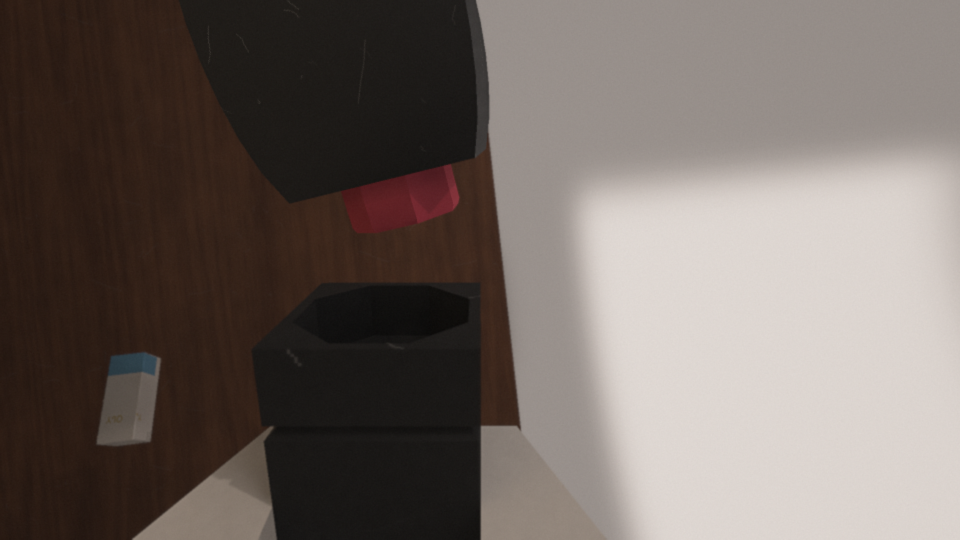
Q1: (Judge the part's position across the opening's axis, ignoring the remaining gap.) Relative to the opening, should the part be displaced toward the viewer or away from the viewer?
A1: Toward the viewer
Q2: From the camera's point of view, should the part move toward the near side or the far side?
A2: Toward the near side.
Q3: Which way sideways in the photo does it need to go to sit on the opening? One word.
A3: left
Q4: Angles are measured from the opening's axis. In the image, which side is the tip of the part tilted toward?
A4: Right
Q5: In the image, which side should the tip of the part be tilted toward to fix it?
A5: Left
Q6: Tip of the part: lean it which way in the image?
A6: Left
